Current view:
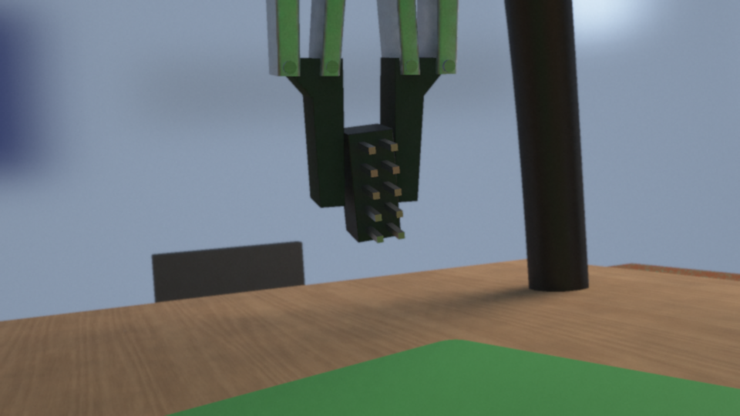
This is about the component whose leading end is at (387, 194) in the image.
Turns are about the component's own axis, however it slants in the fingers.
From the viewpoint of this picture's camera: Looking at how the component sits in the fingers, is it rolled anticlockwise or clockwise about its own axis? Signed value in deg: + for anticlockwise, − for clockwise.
5
